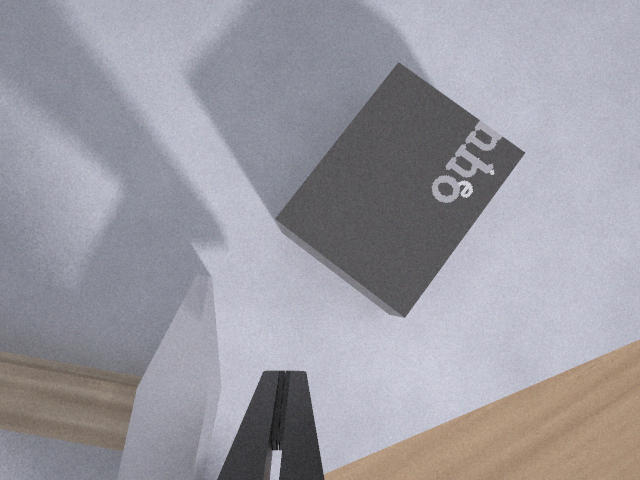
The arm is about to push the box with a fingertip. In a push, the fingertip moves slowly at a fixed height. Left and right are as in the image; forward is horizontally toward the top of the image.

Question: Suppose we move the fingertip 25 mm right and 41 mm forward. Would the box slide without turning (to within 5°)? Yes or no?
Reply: Yes

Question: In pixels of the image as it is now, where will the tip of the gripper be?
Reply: (358, 253)
